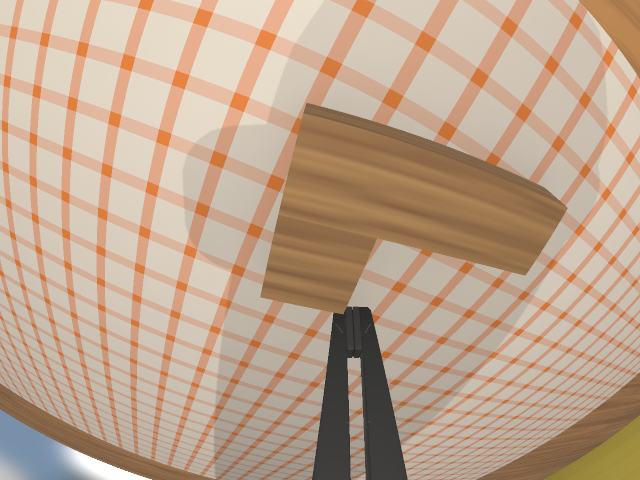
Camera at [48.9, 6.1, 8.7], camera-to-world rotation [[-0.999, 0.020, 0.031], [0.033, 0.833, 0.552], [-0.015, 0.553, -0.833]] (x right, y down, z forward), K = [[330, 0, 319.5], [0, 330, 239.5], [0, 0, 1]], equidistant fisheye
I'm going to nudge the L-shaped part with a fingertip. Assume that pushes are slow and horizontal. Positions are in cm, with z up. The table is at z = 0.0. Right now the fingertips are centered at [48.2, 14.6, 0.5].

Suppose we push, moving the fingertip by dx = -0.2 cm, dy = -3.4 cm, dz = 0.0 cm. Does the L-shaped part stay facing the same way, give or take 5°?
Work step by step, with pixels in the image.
The push goes from [351, 311] to [360, 229].
In the image, it goes mostly up.
The center of mass is at [402, 213].
The push's line passes left of the center of mass.
Pushing up, left of the center of mass, turns it clockwise.
Answer: No.
